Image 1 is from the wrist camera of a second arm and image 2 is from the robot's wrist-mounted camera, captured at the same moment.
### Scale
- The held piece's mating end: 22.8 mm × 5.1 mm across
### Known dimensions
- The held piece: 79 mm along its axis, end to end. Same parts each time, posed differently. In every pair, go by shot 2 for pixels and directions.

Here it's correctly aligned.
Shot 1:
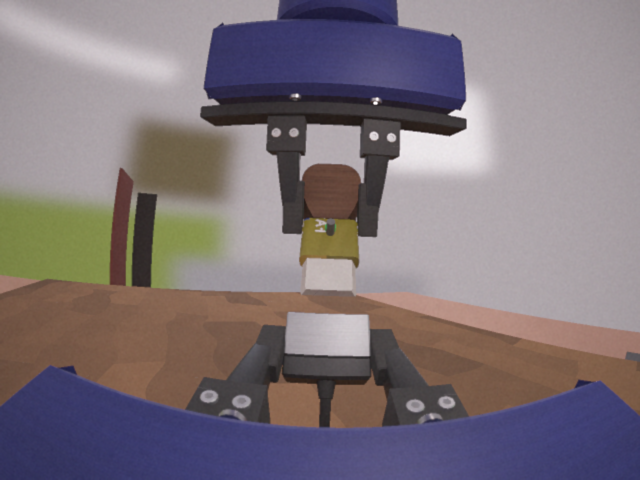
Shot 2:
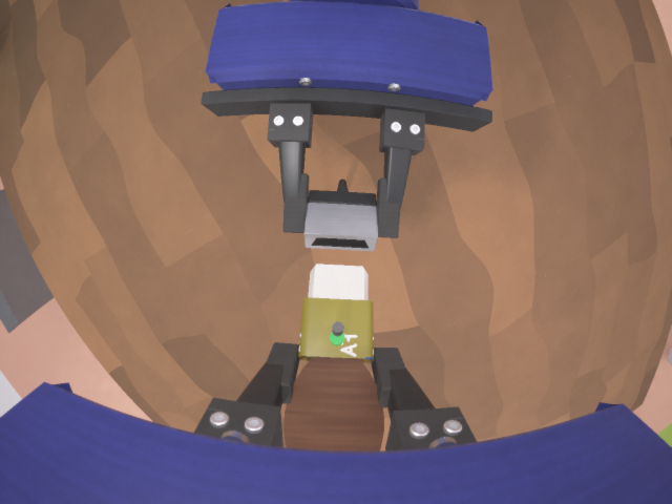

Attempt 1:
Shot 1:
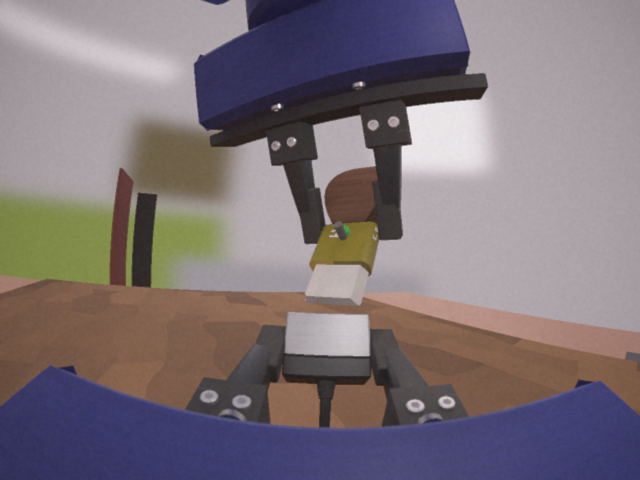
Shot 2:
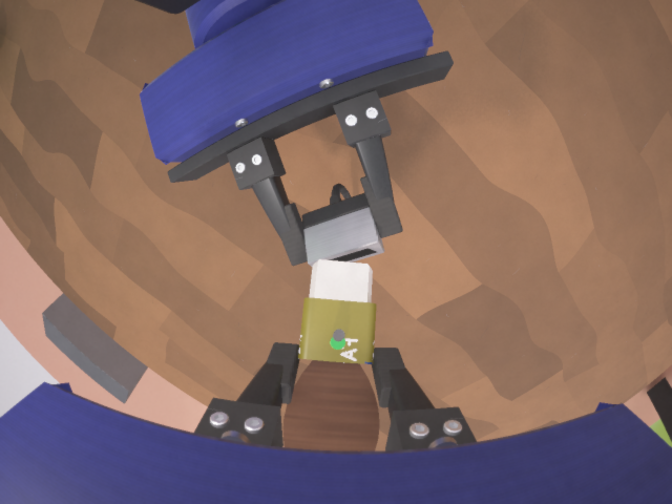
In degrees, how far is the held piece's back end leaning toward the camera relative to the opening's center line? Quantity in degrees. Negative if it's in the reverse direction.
-4.5
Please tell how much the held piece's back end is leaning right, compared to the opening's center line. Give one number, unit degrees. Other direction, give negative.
-14.2
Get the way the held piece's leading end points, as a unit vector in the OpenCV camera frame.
[0.08, -0.94, 0.34]

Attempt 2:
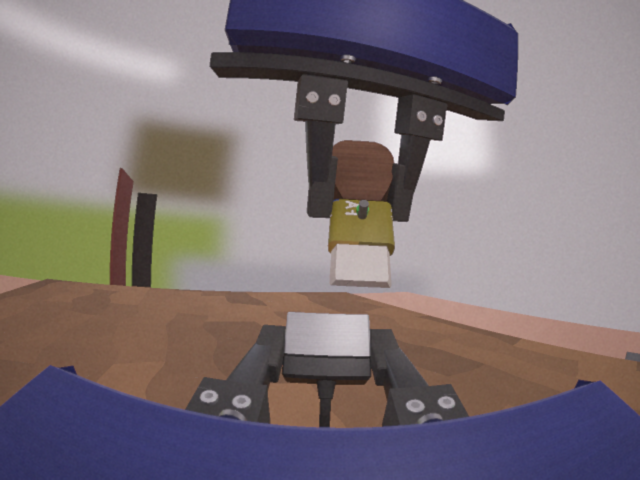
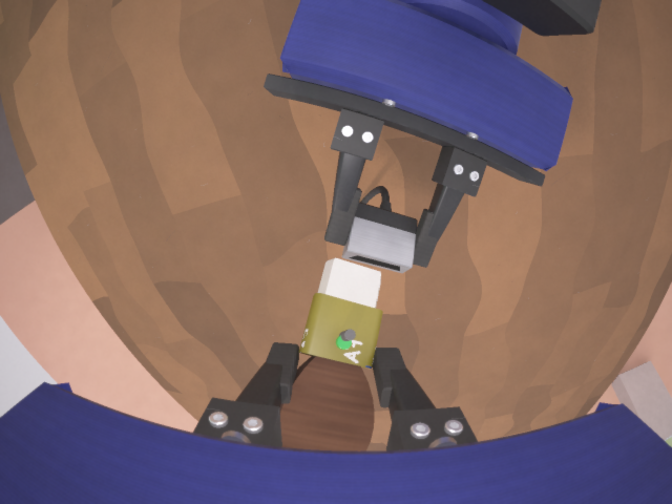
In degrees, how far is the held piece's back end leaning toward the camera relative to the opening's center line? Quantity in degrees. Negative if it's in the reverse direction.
+4.2
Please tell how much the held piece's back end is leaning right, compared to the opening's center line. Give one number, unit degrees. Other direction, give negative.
-1.3
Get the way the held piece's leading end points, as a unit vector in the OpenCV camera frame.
[0.22, -0.90, 0.38]

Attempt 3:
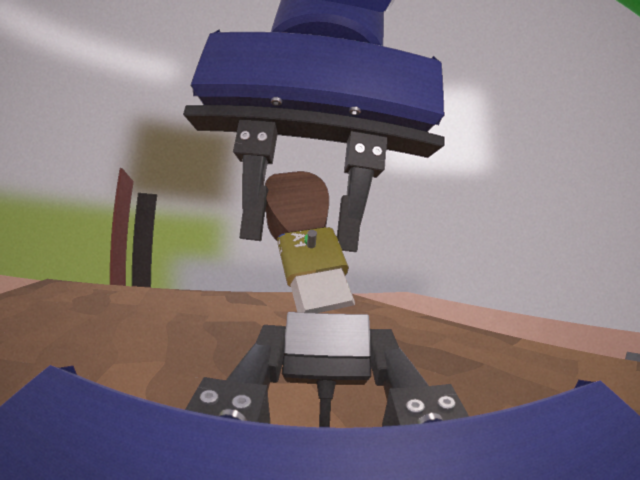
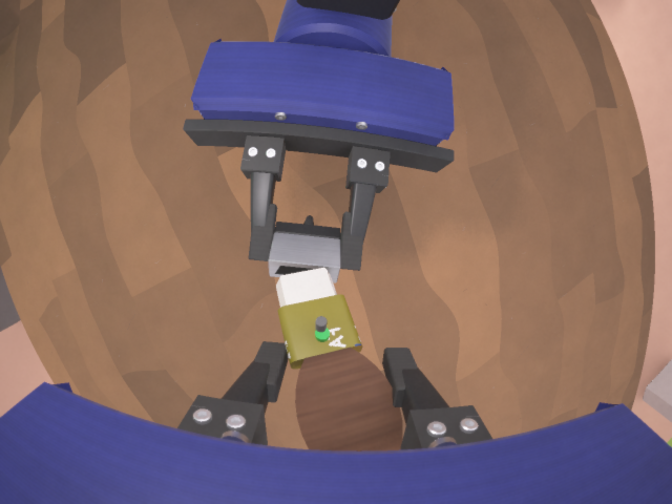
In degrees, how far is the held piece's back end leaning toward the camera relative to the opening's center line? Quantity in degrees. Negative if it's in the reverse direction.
-0.7
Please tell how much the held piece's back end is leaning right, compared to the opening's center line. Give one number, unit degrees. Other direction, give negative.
+17.6
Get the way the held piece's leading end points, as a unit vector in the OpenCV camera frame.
[-0.29, -0.76, 0.58]

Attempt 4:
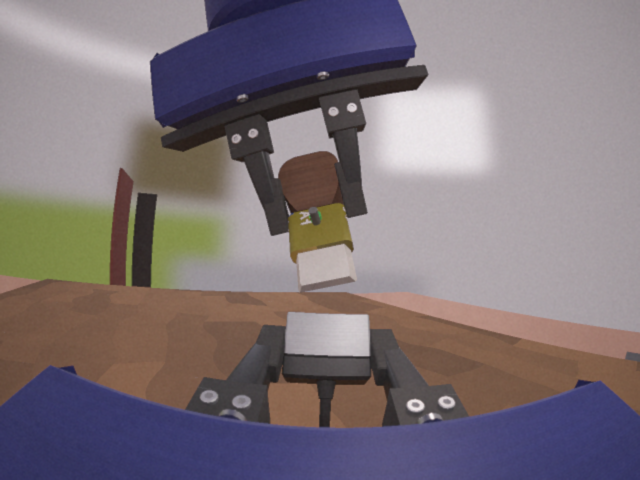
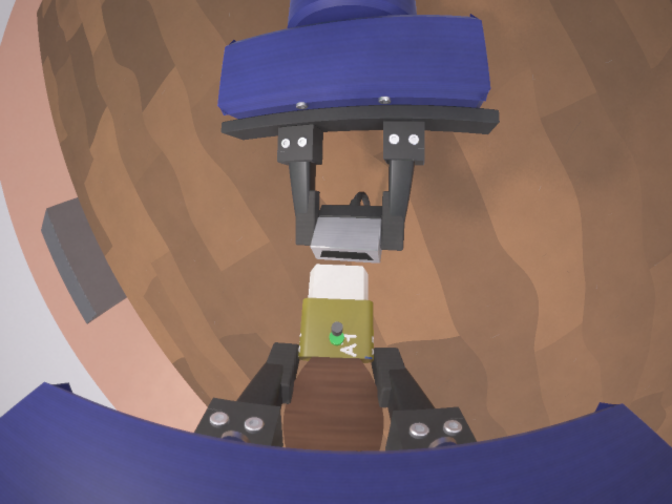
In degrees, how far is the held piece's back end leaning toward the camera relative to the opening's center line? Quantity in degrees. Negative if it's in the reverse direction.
+1.8
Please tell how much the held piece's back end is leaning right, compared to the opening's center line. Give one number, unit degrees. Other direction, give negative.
+8.2
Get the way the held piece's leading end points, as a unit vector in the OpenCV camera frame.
[0.03, -0.87, 0.49]

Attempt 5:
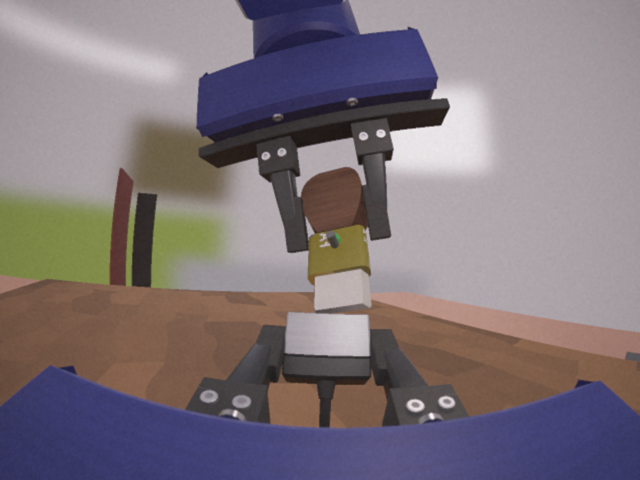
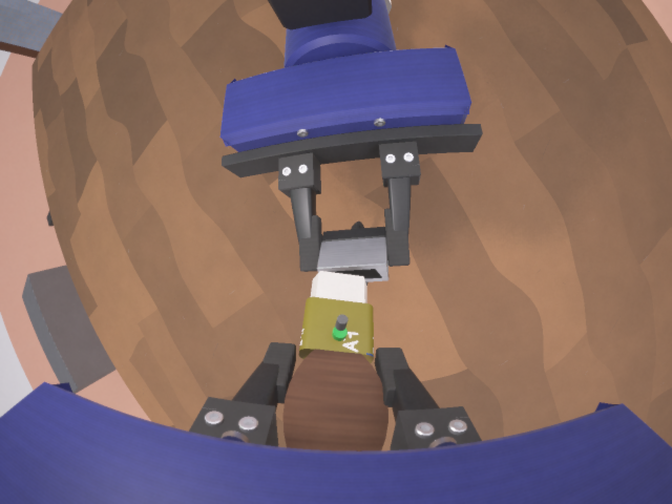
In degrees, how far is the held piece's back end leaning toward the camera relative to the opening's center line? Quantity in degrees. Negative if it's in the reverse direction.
0.0
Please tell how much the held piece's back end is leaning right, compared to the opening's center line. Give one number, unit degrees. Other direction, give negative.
+1.8
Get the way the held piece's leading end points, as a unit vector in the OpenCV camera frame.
[0.05, -0.73, 0.68]
